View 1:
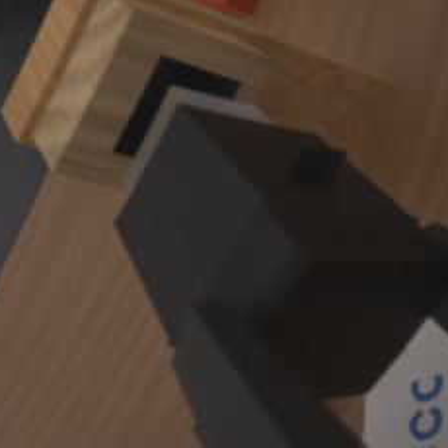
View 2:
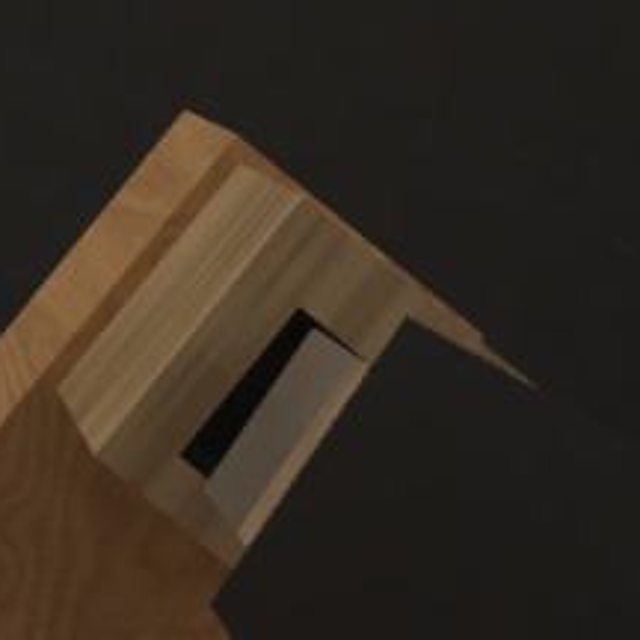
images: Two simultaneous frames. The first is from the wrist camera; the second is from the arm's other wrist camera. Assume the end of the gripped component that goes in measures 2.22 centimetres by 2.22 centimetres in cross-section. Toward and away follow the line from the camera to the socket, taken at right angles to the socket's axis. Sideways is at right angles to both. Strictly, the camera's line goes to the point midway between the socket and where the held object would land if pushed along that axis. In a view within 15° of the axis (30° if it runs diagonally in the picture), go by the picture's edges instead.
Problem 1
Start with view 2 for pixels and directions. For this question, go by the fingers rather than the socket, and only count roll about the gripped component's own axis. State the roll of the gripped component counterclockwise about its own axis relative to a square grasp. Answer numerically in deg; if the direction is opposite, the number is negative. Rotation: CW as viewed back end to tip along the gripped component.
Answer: -18
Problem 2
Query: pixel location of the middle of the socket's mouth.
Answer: (314, 443)
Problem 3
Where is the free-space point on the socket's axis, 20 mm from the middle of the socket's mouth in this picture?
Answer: (418, 545)
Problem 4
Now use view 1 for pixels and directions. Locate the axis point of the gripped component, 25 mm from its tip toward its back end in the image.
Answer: (242, 207)
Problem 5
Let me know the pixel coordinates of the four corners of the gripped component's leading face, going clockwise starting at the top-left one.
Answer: (170, 86), (250, 106), (205, 191), (125, 176)
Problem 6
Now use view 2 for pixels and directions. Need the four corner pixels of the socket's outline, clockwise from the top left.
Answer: (299, 305), (451, 430), (329, 581), (178, 455)
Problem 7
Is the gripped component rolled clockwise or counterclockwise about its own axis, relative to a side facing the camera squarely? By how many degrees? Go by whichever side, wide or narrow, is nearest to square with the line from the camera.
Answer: Counterclockwise, 6°
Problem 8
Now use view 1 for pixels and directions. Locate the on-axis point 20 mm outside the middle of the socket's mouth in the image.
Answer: (222, 159)
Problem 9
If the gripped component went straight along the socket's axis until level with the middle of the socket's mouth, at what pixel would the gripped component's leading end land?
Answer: (173, 126)
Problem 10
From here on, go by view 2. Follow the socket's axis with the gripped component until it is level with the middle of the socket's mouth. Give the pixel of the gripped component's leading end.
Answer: (301, 430)
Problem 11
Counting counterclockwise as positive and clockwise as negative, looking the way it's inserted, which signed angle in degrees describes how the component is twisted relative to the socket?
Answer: 3°
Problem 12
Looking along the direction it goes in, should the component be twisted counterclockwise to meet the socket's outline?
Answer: No.
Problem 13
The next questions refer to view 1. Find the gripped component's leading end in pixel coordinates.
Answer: (189, 142)
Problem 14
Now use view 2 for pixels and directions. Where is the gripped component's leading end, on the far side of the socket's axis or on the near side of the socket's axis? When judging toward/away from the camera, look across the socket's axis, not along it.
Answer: Near side
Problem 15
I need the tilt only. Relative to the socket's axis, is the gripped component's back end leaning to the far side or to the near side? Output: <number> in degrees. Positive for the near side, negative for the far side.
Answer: 3
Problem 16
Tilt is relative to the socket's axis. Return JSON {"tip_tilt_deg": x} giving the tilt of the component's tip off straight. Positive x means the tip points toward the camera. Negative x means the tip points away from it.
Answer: {"tip_tilt_deg": -3}
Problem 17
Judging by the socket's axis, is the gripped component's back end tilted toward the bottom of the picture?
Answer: No
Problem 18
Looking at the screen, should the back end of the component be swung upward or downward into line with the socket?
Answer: downward
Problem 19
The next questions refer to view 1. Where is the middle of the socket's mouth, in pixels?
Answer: (179, 117)
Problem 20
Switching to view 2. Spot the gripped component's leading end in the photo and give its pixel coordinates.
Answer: (336, 465)
